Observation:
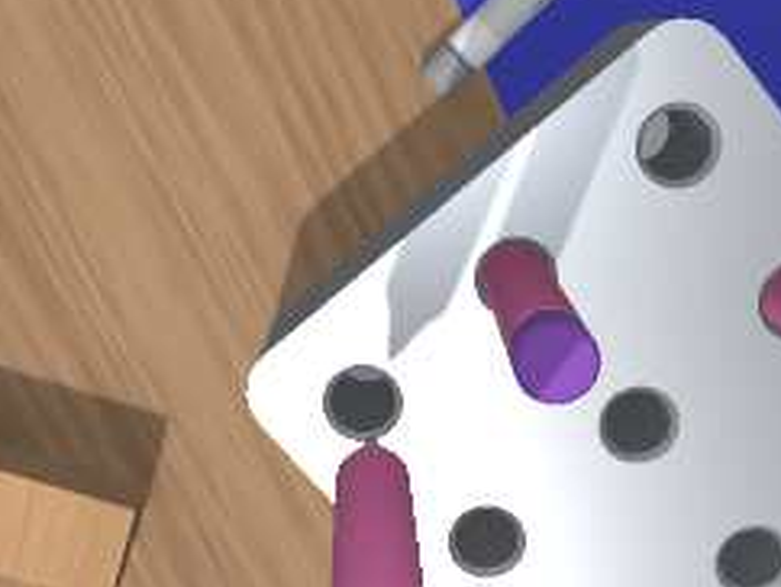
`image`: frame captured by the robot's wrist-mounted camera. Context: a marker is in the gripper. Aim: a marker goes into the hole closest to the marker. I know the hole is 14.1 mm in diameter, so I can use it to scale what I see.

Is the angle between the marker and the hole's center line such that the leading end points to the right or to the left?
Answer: Left
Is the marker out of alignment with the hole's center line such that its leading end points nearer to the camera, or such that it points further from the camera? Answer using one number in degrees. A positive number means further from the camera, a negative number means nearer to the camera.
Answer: 0
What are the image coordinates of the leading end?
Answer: x=370, y=440
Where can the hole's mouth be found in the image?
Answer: x=362, y=403
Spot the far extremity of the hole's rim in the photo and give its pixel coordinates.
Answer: x=360, y=434
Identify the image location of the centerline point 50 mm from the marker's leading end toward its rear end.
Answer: x=375, y=544
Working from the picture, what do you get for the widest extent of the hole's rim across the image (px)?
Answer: 67 px
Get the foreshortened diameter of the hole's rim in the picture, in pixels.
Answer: 63 px
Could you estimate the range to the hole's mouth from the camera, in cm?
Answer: 25.4 cm
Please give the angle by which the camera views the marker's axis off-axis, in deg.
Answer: 19°
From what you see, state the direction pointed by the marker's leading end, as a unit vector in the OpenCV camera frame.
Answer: [-0.03, -0.26, 0.96]
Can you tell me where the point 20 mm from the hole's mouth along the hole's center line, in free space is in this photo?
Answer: x=359, y=433
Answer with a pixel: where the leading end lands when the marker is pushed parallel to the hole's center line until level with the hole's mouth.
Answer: x=372, y=410
